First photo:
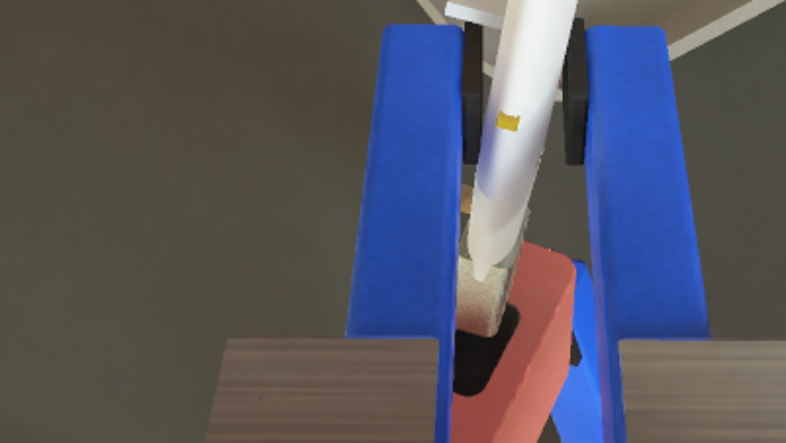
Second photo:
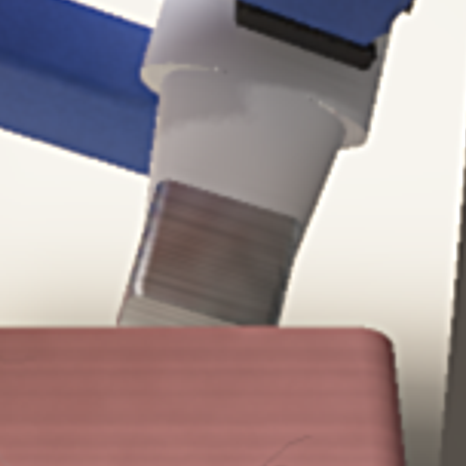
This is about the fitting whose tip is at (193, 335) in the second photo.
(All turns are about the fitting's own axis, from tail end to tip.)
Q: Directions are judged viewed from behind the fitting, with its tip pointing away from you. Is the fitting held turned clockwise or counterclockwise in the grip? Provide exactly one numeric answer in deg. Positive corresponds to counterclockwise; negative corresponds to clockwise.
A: -13
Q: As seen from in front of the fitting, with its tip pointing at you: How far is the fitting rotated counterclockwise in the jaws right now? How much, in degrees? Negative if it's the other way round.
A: +13
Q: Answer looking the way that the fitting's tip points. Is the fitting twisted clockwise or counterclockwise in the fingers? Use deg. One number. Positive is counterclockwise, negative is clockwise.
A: -13
